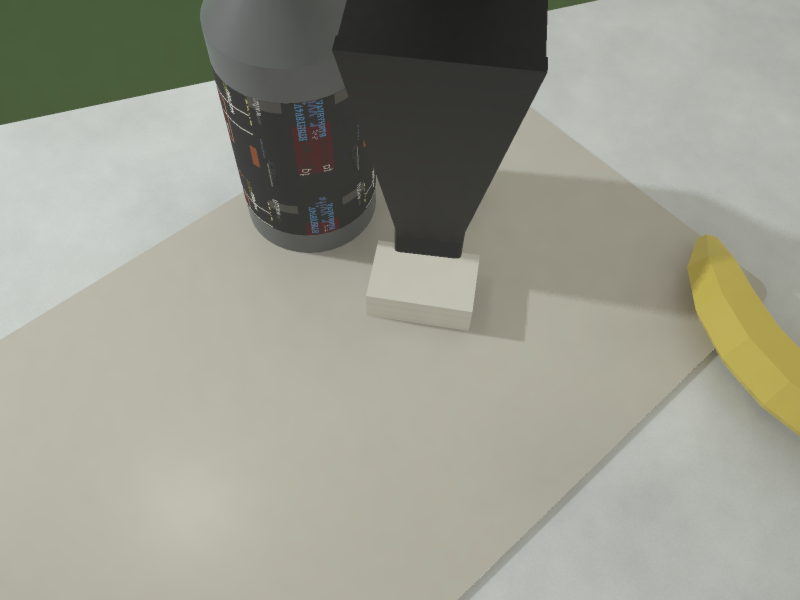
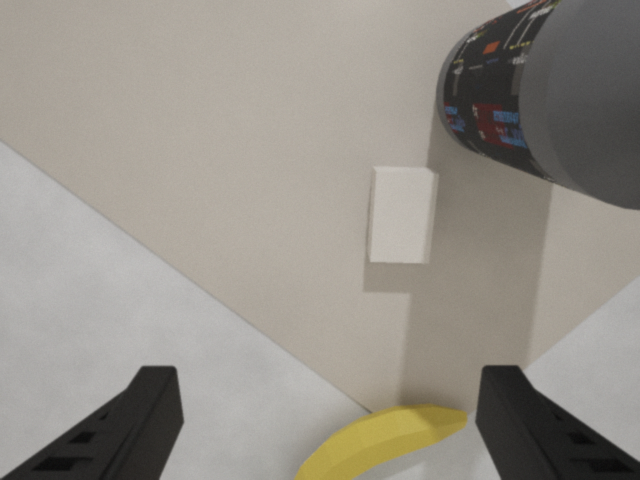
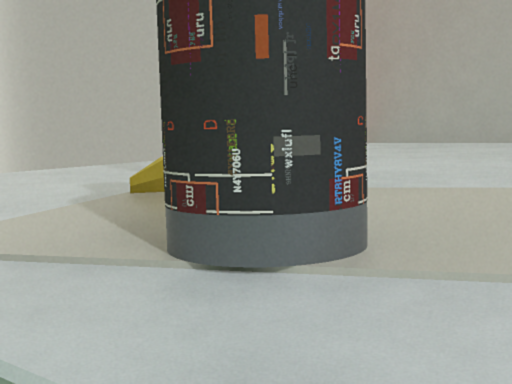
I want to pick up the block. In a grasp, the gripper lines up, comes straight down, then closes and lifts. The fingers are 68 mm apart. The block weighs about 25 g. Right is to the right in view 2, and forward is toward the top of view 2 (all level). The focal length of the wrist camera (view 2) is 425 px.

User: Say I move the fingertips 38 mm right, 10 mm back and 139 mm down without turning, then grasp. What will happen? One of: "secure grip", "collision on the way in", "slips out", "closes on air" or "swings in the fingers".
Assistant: secure grip
